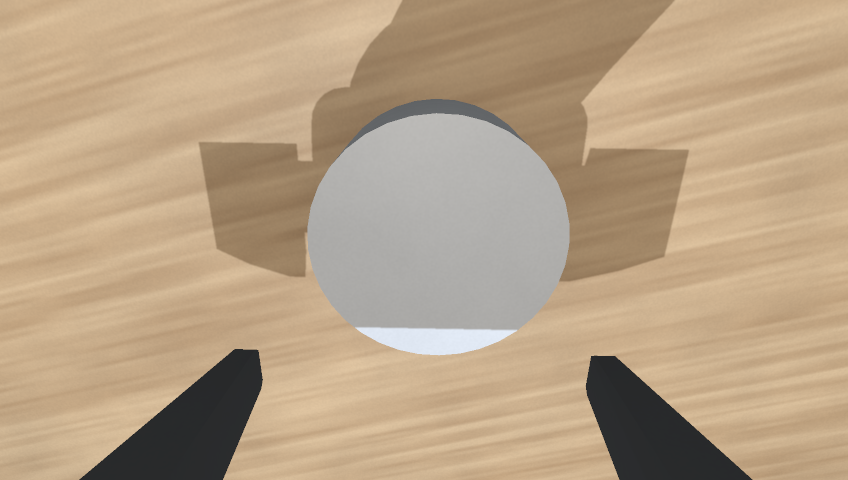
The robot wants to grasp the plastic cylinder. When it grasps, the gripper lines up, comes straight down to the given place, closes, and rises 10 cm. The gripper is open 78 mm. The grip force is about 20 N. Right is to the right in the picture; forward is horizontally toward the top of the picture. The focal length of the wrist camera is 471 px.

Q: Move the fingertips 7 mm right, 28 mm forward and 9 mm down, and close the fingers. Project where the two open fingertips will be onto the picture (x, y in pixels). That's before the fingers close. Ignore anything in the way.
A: (285, 240) and (621, 246)

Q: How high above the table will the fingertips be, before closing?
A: 34 mm

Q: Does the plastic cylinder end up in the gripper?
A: No

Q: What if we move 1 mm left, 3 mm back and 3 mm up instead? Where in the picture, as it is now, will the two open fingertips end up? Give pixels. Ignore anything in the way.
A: (255, 382) and (587, 389)

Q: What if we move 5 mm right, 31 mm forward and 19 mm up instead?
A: (229, 288) and (675, 295)

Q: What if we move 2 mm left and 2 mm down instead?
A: (254, 359) and (576, 365)

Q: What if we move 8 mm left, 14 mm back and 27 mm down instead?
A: (271, 346) and (527, 350)

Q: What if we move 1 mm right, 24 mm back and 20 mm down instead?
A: (296, 390) and (559, 395)
